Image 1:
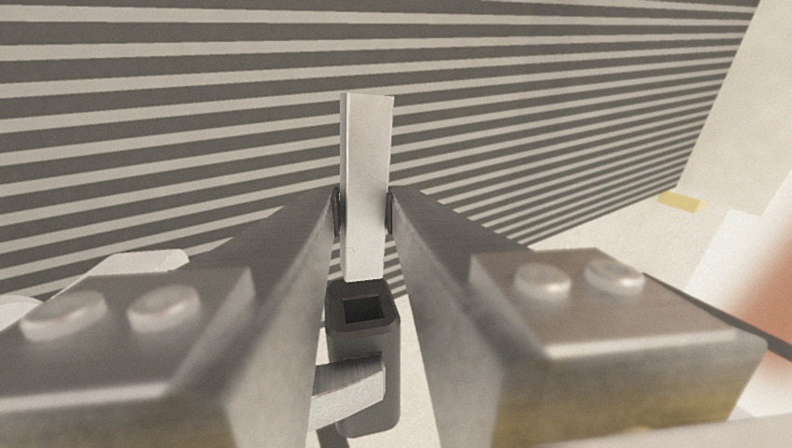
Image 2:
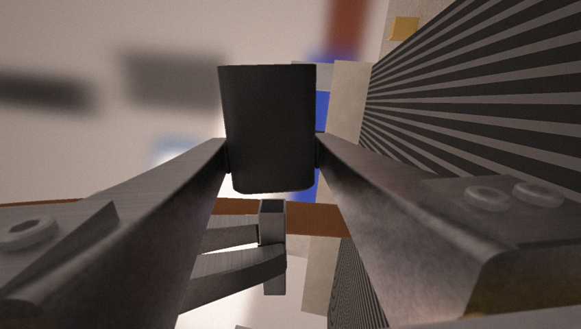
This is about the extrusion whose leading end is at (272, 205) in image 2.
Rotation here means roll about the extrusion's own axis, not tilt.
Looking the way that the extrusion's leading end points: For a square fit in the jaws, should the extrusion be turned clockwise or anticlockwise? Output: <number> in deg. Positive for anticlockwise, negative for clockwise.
-11.2

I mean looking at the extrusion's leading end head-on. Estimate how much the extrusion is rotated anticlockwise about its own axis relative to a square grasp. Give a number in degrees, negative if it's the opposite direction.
-11.2
